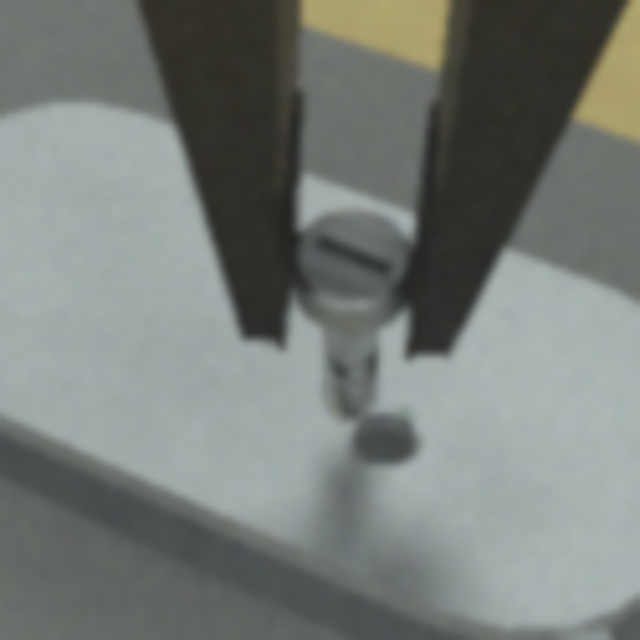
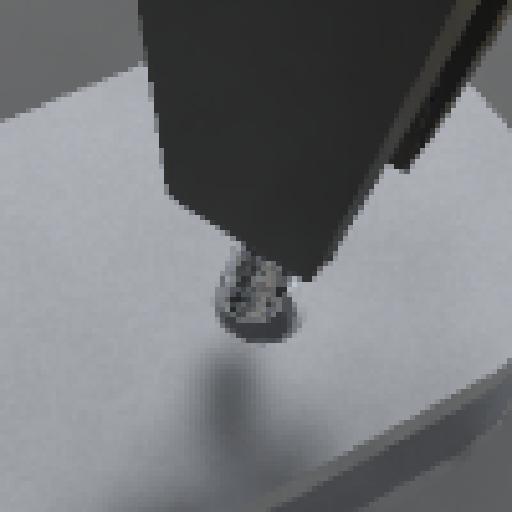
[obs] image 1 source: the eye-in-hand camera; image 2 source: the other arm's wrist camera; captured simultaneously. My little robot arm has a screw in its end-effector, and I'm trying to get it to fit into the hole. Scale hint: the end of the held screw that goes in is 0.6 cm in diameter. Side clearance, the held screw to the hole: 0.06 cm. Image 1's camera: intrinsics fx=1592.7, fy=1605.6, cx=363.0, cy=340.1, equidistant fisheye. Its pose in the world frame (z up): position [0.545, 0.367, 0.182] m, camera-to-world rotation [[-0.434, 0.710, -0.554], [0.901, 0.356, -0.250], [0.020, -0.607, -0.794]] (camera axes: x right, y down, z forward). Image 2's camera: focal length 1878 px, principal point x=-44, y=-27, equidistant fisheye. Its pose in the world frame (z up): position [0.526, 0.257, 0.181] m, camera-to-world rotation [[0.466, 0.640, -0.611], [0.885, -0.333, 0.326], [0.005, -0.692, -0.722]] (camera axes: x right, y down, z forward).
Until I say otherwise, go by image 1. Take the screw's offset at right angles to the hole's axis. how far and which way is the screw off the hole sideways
4.1 mm left
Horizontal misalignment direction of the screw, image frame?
left
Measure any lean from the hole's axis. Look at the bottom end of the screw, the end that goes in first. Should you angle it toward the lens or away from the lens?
toward
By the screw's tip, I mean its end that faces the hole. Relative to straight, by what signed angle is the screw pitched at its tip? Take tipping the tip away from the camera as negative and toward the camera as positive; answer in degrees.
-6°
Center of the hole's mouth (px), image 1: x=385, y=433
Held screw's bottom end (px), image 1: x=348, y=400
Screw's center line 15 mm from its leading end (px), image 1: x=350, y=326
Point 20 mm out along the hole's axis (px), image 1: x=391, y=322
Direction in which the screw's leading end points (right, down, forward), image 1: [-0.02, 0.52, 0.85]
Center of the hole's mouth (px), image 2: x=260, y=305
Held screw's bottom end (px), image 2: x=248, y=296
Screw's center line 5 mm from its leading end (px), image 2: x=260, y=267
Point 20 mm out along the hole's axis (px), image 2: x=290, y=175
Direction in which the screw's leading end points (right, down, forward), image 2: [-0.09, 0.64, 0.76]
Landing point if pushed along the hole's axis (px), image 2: x=239, y=336
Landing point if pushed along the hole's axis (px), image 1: x=348, y=435
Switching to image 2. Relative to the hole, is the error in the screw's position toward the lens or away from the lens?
Toward the lens
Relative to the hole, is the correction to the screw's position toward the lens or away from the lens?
Away from the lens
